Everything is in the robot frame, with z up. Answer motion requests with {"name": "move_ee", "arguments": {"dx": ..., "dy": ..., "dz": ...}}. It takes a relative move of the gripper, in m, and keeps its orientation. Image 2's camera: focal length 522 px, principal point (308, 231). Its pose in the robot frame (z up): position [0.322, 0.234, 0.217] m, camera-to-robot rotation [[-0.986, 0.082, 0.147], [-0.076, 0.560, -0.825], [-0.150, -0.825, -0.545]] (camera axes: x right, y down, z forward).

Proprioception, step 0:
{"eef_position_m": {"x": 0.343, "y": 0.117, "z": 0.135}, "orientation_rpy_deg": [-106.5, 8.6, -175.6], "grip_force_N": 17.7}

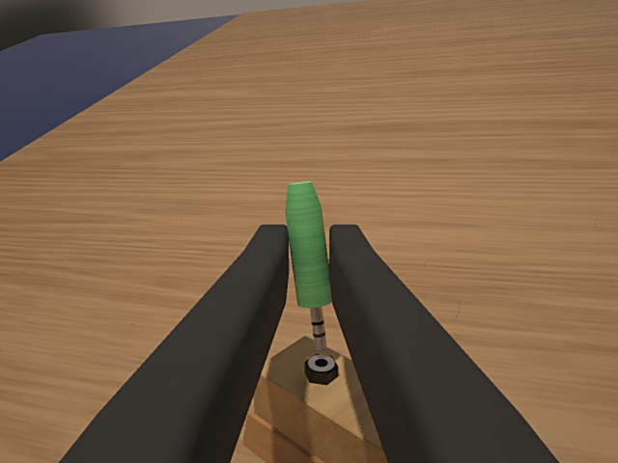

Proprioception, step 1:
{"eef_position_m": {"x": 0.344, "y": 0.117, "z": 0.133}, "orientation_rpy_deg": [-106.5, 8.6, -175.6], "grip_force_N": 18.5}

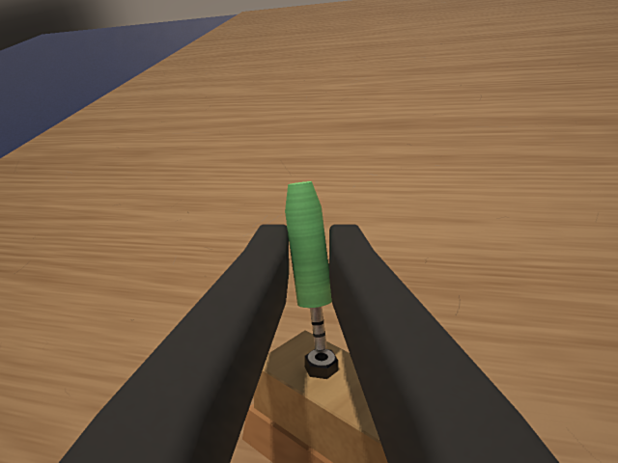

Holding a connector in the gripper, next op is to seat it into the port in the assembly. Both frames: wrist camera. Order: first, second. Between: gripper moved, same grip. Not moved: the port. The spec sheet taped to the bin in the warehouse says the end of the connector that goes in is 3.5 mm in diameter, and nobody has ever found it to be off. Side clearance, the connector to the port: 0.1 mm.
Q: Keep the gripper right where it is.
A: {"name": "move_ee", "arguments": {"dx": 0.000, "dy": 0.000, "dz": 0.000}}

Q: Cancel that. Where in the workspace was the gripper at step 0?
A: {"x": 0.343, "y": 0.117, "z": 0.135}
